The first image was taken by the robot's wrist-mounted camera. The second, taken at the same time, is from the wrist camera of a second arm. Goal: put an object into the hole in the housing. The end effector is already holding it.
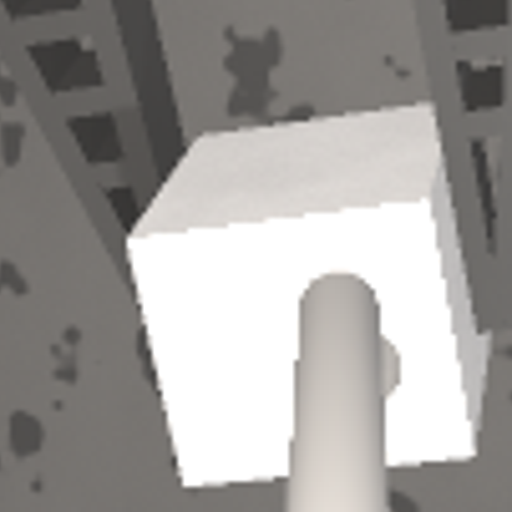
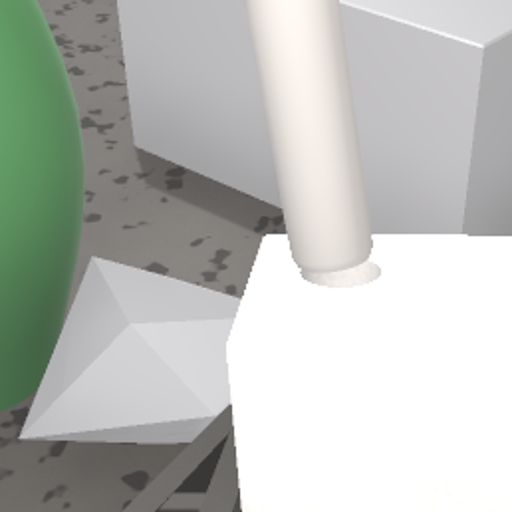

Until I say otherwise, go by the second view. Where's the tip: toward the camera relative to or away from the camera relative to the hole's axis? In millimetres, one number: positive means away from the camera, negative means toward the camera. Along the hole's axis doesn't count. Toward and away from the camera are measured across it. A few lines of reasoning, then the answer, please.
The second view: tip at (333, 258), hole at (341, 271)
The first view: tip at (339, 305), hole at (361, 367)
Let g be the gap along the axis, d the offset away from the second view's camera, and s the offset to the right in the second view
s ≈ -0.7 mm
In the second view it looks 1.3 mm out along the axis: 0.93 g + 0.38 d = 1.3
In the first view it looks -5.4 mm out along the axis: 0.43 g + 0.79 d + 0.44 s = -5.4
Solving: g = 5.2 mm, d = -9.3 mm
Answer: -9.3

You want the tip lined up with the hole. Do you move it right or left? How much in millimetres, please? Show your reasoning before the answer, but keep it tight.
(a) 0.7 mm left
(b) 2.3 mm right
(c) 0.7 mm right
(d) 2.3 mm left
Tip at (333, 258), hole at (341, 271)
Gap along the axis ≈ 5.2 mm
Pushed straight in, it lands at (335, 306)
Its miss has a component of 7.0 px left
Scale that way ≈ 9.41 px/mm
Offset = 7.0 / 9.41 = 0.7 mm
Answer: c

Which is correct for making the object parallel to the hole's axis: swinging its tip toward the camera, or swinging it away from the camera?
away

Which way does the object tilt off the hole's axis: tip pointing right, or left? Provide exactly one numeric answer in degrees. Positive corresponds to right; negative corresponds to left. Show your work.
Tip at (333, 258)
20 mm back along its center line: (299, 47)
If it were straight, that would be at (327, 46)
The difference has a component of 27.9 px left
At about 11.2 px/mm, that's 27.9 / 11.2 = 2.5 mm
Its rear end leans asin(2.5 / 20) = 7° that way, so its tip points right
Answer: 7

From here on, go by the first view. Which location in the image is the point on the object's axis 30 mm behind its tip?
(338, 442)

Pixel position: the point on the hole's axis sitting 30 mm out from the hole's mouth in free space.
(320, 505)

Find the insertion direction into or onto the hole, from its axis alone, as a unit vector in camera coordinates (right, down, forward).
[0.14, -0.32, 0.94]

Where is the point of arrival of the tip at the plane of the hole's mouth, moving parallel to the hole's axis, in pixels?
(345, 285)

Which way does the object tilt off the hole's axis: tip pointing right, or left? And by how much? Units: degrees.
left, 7 deg

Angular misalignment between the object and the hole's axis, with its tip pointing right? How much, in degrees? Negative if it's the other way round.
-7
